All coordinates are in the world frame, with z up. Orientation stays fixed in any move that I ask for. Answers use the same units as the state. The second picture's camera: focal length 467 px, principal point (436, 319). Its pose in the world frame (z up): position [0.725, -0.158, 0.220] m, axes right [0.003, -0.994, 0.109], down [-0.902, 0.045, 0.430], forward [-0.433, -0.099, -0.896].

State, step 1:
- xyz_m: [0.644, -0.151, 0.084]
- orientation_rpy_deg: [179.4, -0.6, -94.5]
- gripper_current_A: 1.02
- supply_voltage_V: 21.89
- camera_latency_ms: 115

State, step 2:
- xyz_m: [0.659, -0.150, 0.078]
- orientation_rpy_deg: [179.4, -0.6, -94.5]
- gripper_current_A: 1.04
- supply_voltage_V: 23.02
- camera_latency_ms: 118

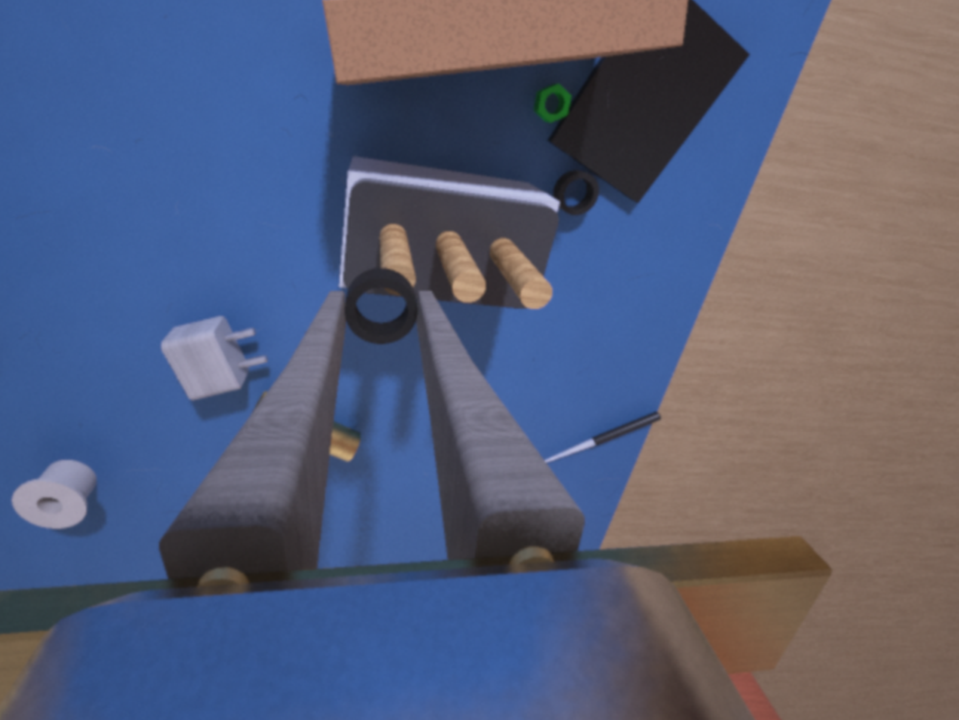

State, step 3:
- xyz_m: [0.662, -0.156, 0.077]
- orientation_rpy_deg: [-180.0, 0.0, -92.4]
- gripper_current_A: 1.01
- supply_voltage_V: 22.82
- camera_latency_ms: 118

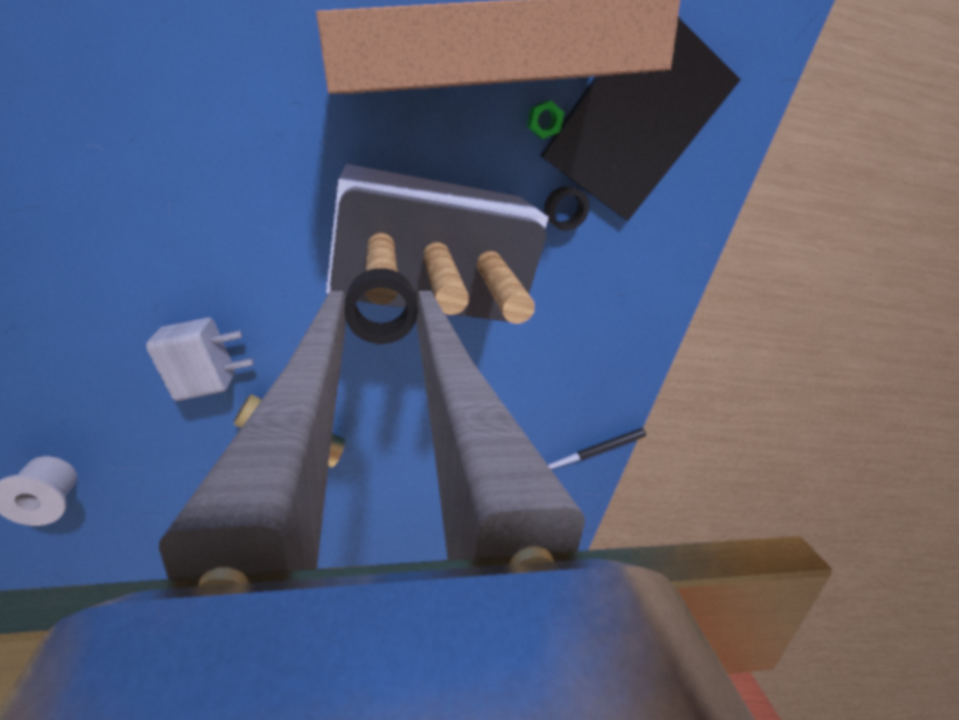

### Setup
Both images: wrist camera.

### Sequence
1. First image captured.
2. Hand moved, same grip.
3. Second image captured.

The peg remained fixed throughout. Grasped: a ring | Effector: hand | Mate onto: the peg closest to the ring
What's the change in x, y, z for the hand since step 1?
[0.018, -0.005, -0.007]

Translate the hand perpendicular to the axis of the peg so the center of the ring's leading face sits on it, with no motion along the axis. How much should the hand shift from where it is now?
[0.002, 0.000, 0.000]

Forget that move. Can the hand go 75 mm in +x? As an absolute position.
[0.737, -0.156, 0.077]
